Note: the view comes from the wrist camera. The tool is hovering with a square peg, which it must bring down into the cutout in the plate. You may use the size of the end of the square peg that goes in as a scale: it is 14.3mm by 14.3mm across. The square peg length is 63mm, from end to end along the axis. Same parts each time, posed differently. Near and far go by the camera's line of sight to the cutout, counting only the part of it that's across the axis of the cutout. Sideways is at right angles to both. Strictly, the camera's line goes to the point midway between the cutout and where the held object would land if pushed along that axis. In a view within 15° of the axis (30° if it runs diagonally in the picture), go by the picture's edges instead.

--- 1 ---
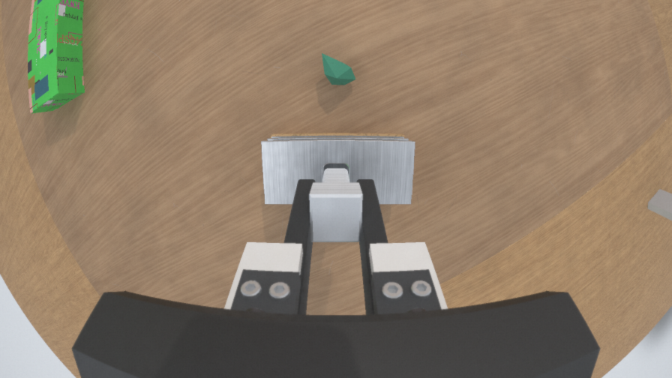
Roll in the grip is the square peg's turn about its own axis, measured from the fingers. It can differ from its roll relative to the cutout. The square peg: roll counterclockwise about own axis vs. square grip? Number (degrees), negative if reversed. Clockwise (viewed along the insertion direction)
0

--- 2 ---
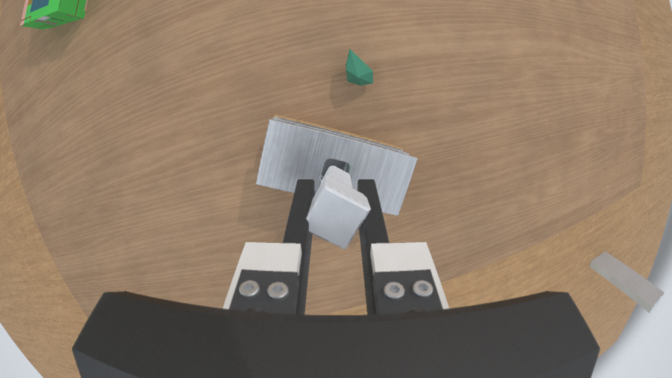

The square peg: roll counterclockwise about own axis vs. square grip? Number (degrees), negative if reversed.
-29

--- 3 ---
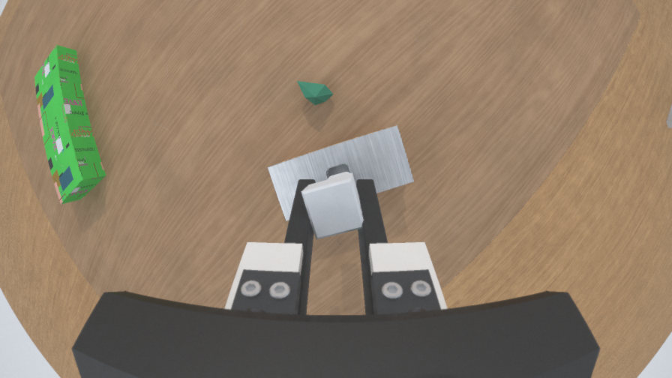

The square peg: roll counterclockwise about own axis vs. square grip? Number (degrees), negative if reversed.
+16

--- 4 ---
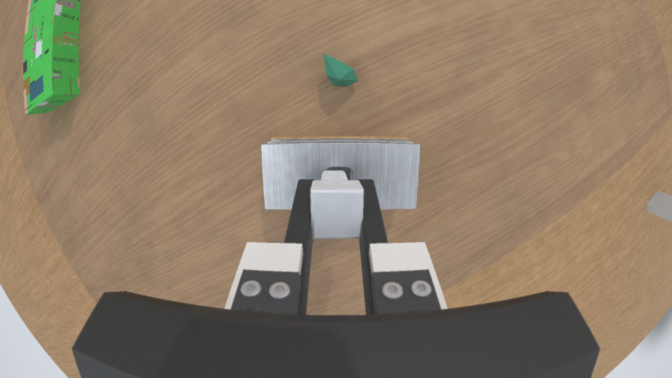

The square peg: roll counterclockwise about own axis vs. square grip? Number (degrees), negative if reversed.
0

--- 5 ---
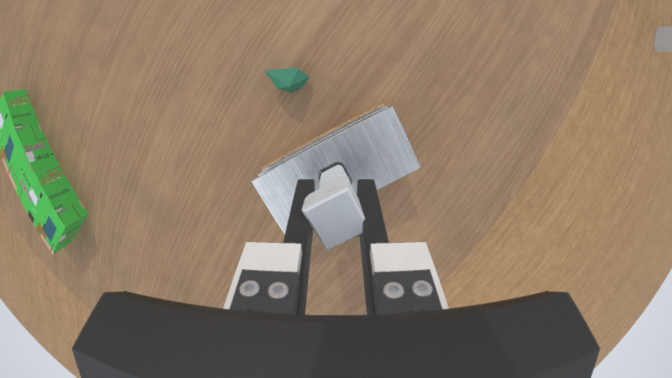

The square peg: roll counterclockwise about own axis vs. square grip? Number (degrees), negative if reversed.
+28

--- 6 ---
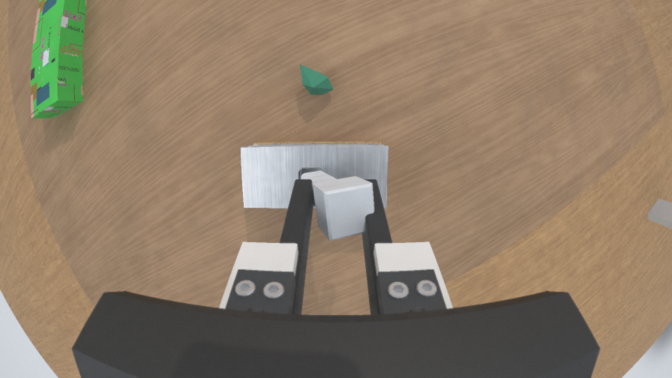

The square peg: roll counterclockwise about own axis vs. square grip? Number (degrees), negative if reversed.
+6

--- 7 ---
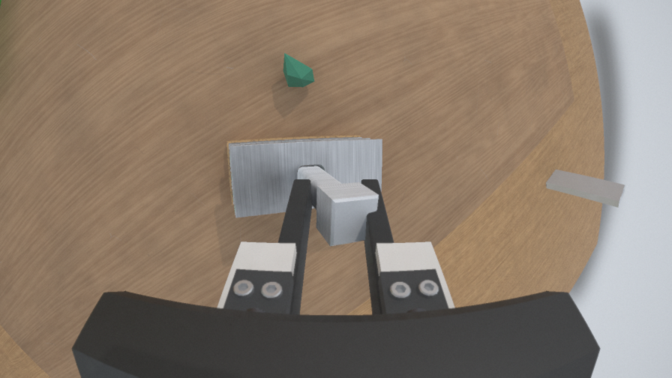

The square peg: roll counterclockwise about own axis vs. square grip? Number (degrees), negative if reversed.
-3

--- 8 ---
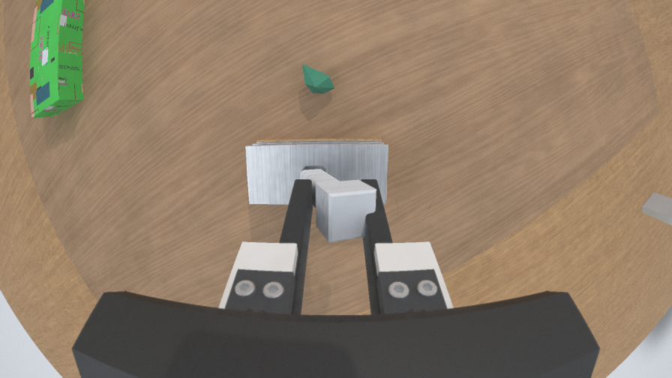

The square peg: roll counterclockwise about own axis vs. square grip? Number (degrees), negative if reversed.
0
